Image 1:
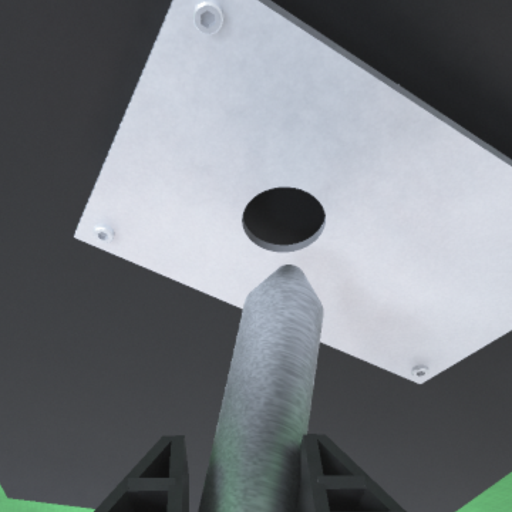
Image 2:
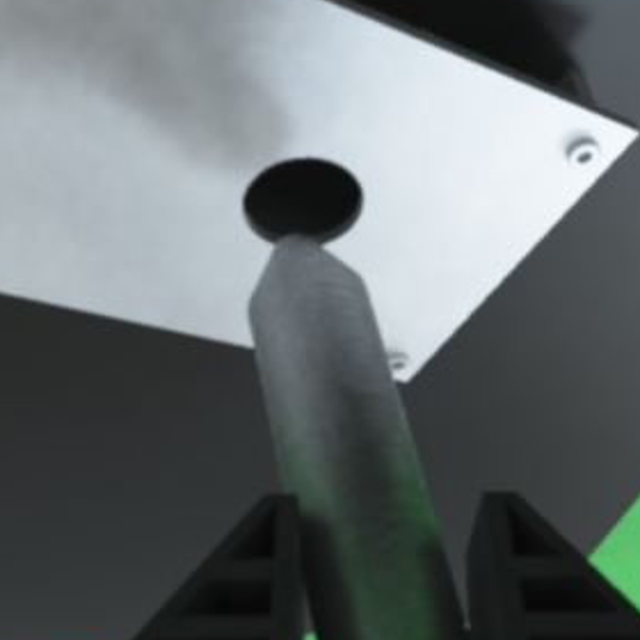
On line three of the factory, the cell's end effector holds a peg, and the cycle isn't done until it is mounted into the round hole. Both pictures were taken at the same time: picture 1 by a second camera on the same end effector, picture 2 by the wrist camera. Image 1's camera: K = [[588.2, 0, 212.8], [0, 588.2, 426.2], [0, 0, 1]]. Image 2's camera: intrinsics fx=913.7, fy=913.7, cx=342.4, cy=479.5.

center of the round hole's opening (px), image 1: (283, 221)
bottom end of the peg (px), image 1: (289, 274)
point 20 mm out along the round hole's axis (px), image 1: (279, 294)
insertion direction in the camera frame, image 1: [0.09, -0.88, 0.47]
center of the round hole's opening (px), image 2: (303, 205)
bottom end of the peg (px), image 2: (294, 250)
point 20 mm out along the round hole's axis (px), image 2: (316, 314)
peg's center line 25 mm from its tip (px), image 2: (332, 401)
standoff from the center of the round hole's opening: 11.5 mm
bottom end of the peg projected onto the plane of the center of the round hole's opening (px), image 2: (287, 188)
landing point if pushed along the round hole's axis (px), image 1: (291, 234)
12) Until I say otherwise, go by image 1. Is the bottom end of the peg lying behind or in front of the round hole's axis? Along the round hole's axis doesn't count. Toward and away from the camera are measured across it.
behind
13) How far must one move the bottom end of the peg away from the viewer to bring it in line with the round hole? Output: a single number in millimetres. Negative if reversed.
-3.6
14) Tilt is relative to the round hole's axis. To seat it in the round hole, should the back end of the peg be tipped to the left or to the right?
right
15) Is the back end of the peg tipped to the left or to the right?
left
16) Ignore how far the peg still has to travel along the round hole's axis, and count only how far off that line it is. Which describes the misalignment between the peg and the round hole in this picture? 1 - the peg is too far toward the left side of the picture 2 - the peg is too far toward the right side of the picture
2
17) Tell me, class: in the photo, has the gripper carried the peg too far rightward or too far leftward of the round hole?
It has carried it too far rightward.
